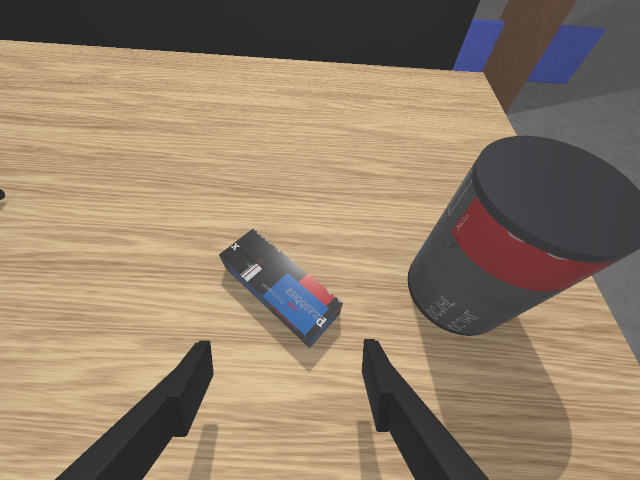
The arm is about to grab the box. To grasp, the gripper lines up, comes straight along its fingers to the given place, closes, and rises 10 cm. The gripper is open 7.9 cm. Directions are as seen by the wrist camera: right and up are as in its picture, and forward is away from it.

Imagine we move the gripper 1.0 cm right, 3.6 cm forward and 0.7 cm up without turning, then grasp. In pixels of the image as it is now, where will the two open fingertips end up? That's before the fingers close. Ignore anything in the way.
(248, 324) and (369, 323)

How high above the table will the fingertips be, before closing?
1.4 cm

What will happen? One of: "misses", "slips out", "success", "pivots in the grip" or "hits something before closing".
slips out

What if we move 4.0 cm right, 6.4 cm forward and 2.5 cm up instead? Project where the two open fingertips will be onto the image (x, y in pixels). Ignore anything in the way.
(298, 288) and (403, 288)
